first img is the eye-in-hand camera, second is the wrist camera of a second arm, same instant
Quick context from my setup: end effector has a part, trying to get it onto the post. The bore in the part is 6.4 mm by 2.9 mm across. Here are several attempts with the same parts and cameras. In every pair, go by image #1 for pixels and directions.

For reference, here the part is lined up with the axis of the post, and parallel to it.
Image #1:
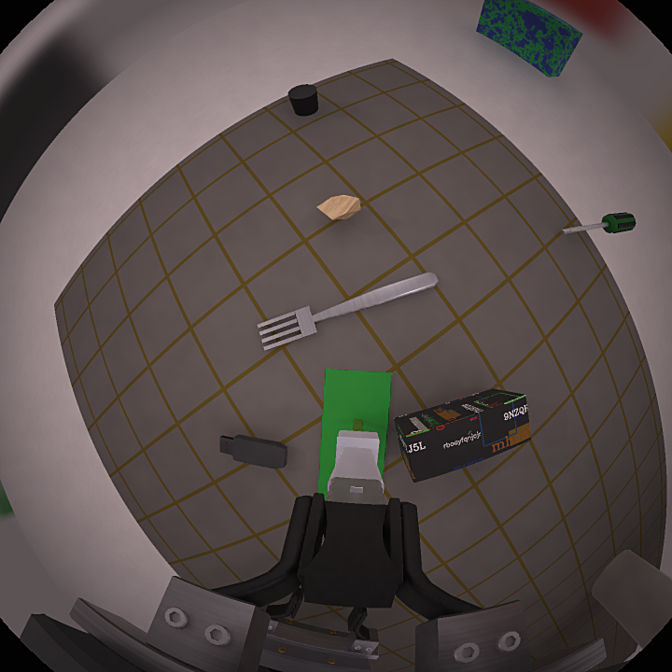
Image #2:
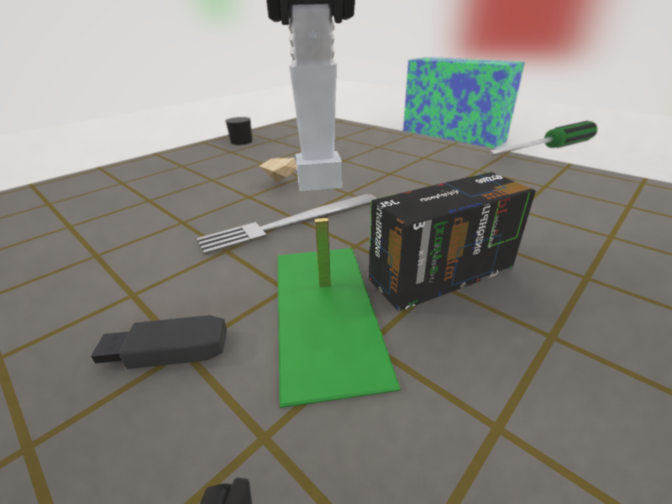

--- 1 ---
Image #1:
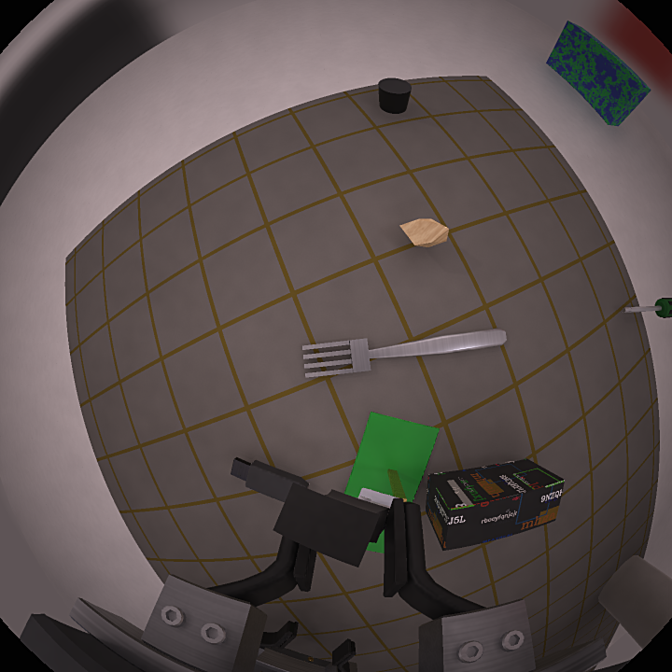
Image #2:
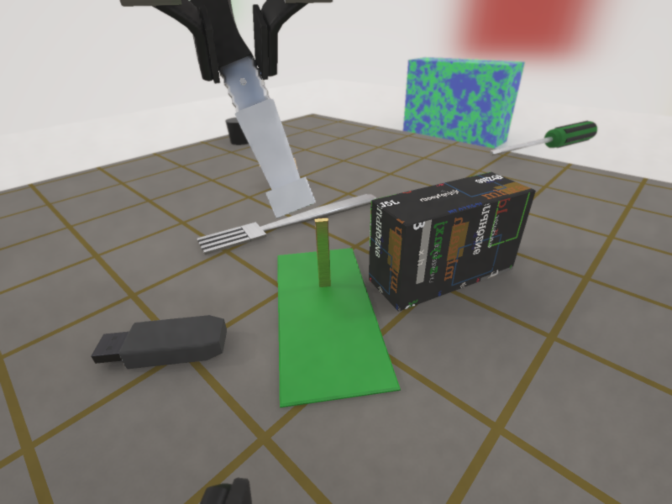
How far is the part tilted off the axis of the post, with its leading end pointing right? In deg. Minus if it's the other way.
4
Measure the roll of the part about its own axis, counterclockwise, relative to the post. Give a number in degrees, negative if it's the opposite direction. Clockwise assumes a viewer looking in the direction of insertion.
0
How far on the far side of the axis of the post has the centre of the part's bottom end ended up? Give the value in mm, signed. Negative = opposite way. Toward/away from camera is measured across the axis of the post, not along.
-2.7

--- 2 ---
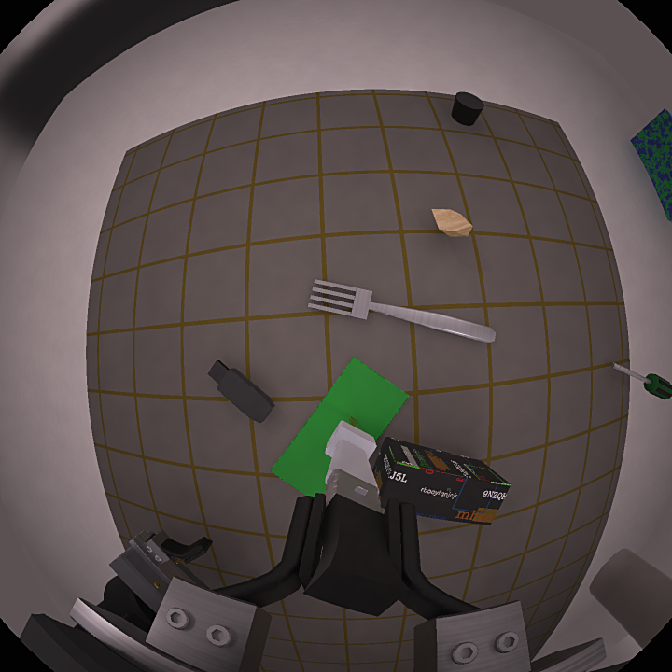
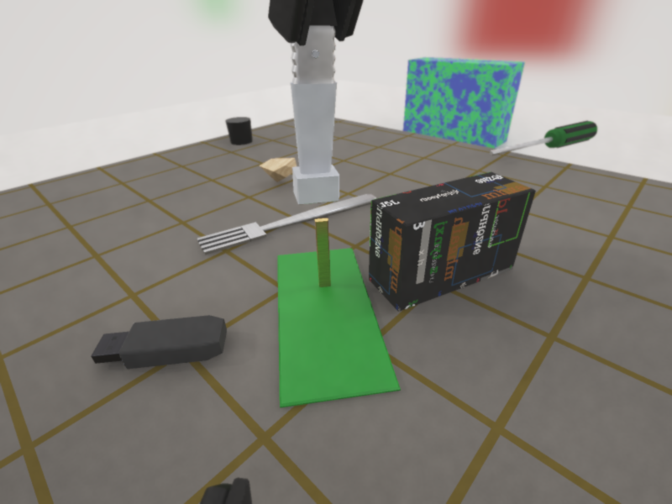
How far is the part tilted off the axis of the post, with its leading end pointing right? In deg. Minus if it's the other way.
-2
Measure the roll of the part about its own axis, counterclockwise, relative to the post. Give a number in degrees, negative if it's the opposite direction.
6
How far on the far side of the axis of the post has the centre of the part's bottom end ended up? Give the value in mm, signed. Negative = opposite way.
-1.1
